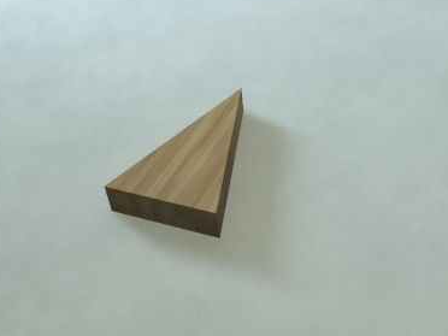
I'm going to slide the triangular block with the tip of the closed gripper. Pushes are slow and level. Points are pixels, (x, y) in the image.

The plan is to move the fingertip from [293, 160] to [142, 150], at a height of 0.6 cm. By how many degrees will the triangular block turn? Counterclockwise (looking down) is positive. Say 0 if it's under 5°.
58
